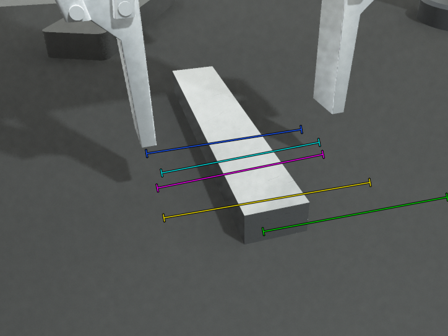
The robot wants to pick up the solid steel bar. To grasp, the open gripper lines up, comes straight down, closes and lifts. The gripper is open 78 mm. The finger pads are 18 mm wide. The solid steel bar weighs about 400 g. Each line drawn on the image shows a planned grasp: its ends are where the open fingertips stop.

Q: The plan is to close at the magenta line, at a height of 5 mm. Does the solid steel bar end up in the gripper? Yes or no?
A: Yes
